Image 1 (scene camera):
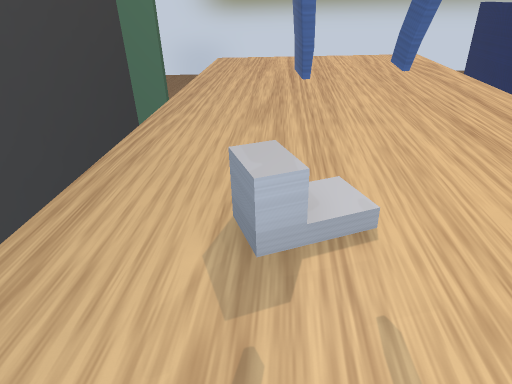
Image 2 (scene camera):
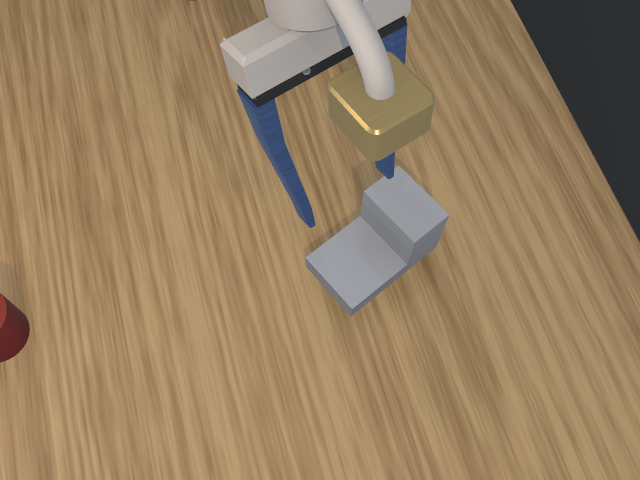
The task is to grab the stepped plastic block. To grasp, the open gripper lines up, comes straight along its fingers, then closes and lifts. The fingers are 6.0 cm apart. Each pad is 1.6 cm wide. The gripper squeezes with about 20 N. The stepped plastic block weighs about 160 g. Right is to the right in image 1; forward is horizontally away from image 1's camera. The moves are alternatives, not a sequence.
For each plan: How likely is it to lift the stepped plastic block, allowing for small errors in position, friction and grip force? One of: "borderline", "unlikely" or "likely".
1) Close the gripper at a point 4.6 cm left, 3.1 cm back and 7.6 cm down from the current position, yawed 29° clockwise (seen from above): unlikely
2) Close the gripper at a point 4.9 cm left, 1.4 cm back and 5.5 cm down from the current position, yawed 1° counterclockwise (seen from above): borderline
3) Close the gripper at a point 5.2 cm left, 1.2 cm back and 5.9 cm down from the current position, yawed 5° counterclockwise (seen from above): likely
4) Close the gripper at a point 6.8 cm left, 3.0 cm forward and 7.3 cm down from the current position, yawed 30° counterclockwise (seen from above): unlikely
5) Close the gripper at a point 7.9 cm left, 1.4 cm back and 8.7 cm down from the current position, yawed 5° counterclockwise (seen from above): unlikely
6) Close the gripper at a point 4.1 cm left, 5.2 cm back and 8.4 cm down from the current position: unlikely
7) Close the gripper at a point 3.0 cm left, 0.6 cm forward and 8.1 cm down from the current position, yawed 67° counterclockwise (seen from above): unlikely
